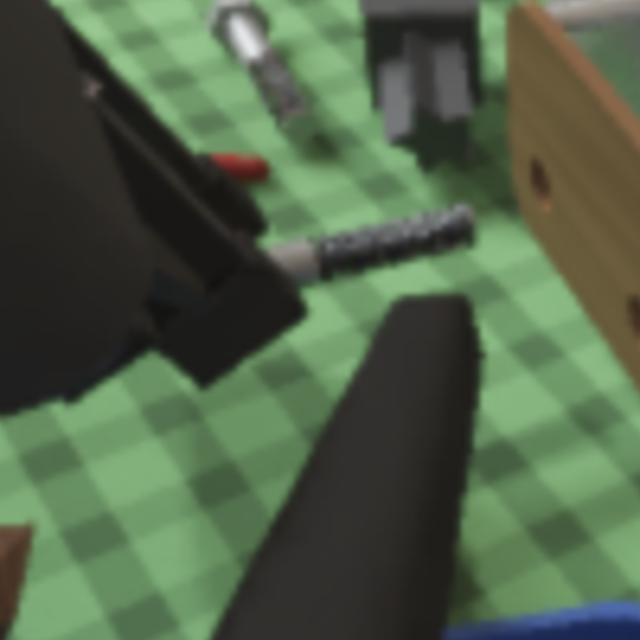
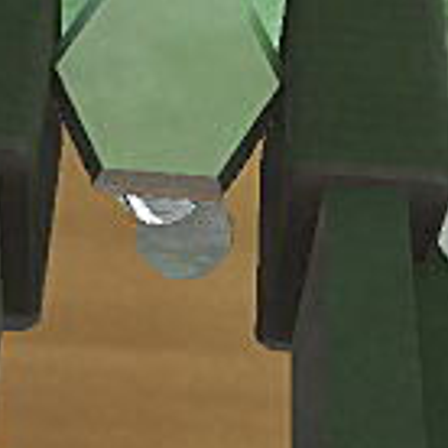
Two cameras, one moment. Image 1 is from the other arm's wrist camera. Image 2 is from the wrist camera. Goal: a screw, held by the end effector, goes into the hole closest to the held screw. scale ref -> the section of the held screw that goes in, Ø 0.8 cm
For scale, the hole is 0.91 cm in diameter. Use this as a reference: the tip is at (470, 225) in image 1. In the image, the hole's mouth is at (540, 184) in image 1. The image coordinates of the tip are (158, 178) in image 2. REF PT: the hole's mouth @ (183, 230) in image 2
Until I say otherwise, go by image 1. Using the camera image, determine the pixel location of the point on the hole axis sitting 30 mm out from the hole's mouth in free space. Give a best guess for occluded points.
(365, 227)

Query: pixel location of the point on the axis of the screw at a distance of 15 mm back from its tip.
(381, 246)

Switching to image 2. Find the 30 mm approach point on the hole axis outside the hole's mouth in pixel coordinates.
(194, 185)

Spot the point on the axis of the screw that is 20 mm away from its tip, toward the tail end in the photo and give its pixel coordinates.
(161, 146)

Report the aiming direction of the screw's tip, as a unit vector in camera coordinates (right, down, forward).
[-0.03, 0.21, 0.98]

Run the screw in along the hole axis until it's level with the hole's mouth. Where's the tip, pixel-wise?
(157, 199)

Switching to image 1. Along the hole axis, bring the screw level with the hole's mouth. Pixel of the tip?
(547, 206)

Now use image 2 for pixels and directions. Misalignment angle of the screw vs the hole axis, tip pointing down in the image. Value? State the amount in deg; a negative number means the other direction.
-2

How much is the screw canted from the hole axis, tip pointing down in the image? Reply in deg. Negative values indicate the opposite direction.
-2

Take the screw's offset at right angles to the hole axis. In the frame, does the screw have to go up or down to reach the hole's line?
It has to go down in the frame.

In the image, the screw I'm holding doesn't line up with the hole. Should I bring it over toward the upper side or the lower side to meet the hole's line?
lower

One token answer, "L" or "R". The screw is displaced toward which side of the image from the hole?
L

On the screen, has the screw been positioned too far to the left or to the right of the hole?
It has been positioned too far to the left.

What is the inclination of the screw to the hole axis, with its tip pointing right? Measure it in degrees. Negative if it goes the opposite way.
0
